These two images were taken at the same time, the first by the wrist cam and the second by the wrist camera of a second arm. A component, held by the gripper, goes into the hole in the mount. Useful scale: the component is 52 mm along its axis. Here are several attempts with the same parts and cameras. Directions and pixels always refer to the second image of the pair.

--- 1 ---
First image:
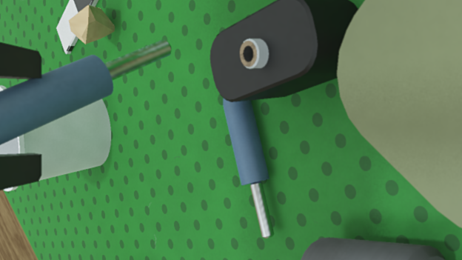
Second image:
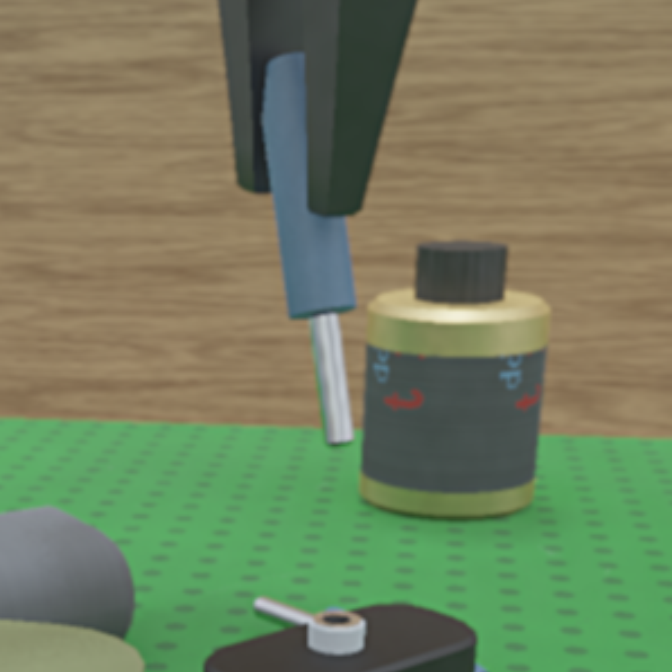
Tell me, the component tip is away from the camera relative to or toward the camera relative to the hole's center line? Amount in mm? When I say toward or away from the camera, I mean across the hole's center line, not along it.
toward, 3 mm
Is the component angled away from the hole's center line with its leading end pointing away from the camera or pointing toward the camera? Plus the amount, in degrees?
toward, 16.4°
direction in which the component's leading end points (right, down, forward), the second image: [0.14, 0.99, 0.05]

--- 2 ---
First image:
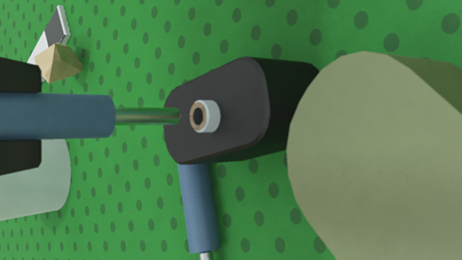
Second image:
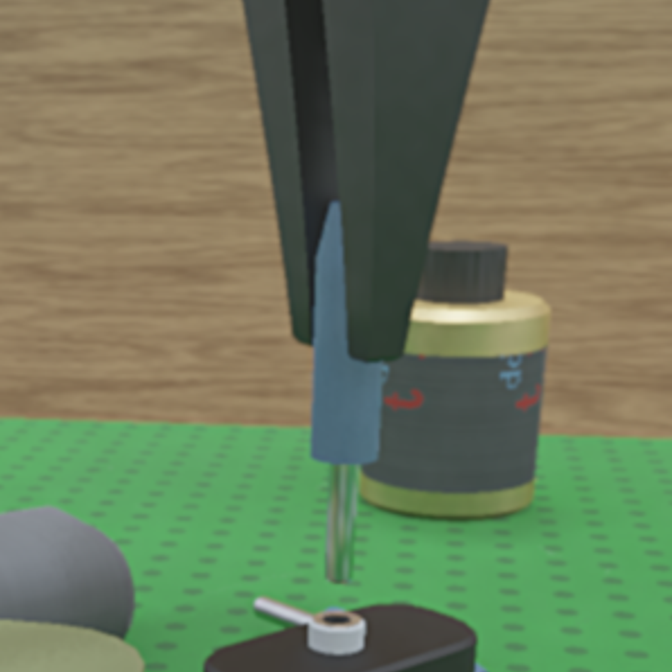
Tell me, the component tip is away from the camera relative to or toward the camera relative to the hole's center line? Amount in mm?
0 mm
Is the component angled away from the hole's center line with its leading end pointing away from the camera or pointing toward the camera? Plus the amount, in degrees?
0.0°
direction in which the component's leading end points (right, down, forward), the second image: [0.02, 0.93, 0.36]

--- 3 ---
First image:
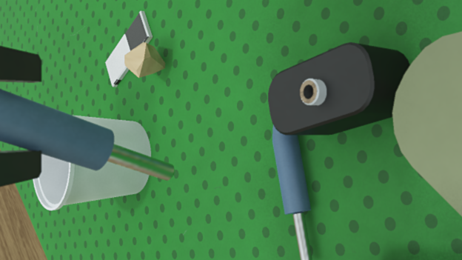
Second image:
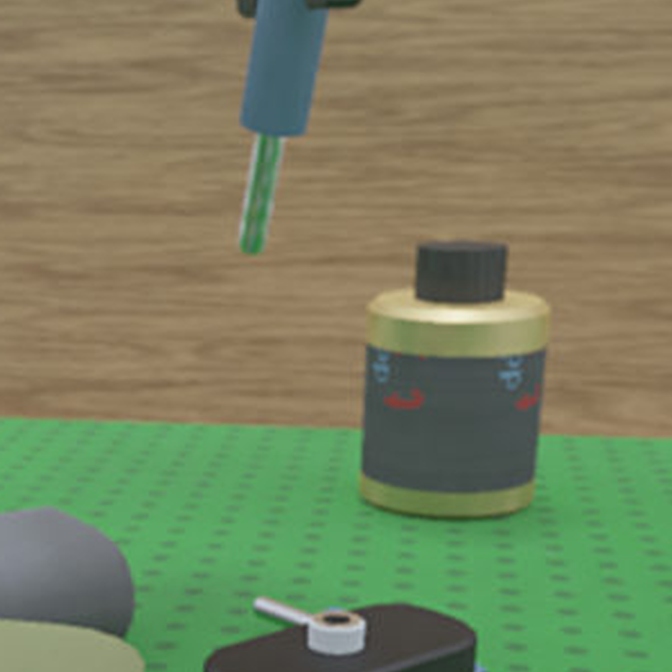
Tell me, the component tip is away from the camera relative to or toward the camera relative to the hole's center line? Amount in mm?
away, 17 mm
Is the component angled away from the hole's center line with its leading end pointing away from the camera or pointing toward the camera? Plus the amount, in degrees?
away, 16.2°
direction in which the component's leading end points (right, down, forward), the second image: [-0.10, 0.78, 0.61]

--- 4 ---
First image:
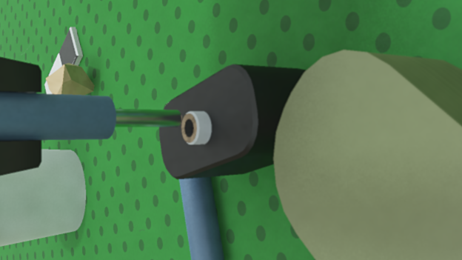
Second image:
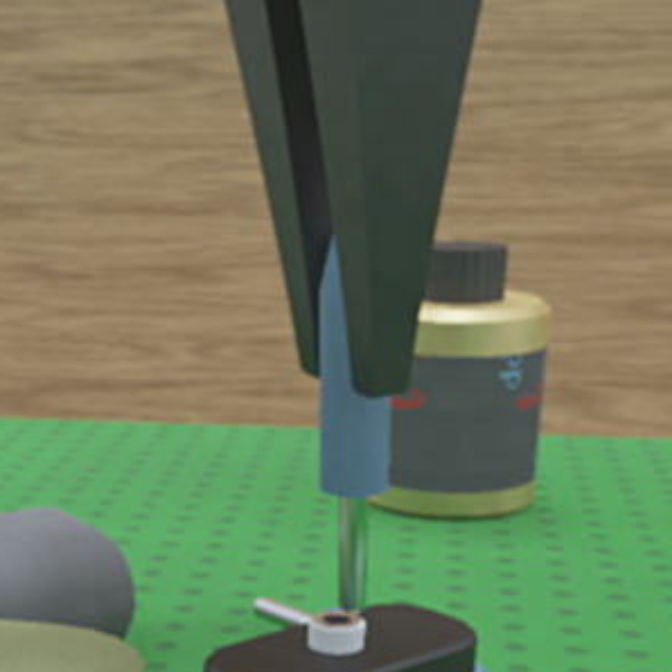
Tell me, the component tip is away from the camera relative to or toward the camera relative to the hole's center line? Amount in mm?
toward, 1 mm
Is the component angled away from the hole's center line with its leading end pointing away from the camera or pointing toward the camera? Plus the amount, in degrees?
away, 2.3°
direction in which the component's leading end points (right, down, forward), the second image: [0.06, 0.92, 0.39]

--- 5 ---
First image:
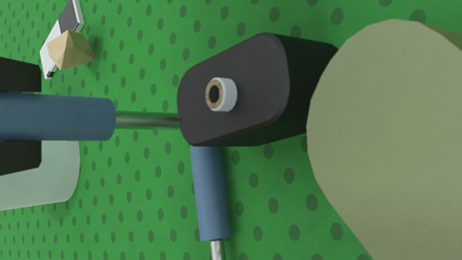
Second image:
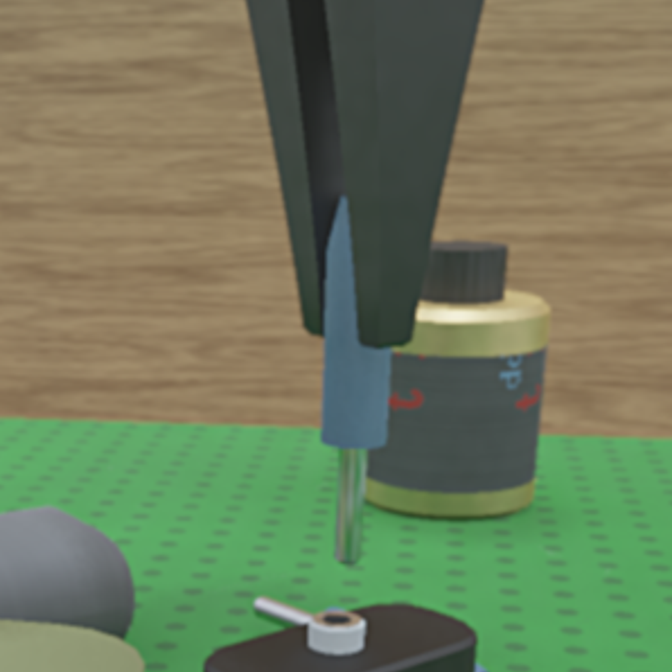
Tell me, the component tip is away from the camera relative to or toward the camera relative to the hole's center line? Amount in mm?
away, 9 mm
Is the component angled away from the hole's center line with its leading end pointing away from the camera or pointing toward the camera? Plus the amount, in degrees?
0.0°
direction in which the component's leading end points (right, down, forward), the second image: [0.02, 0.93, 0.36]

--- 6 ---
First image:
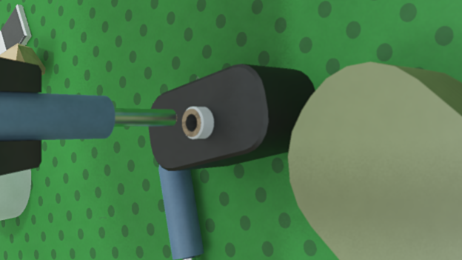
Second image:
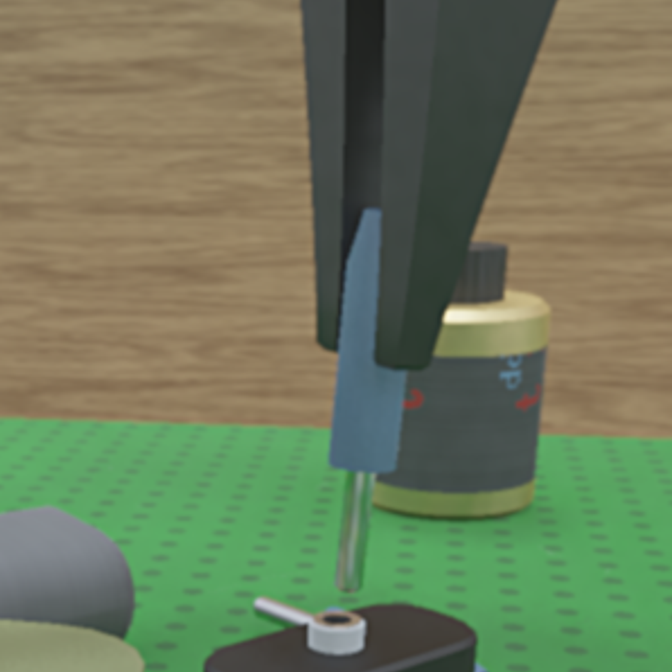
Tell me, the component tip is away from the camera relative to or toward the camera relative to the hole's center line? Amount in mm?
toward, 1 mm
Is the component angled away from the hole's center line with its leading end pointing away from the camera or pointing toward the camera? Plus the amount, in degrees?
toward, 1.4°
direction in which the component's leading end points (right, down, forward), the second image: [-0.04, 0.94, 0.34]
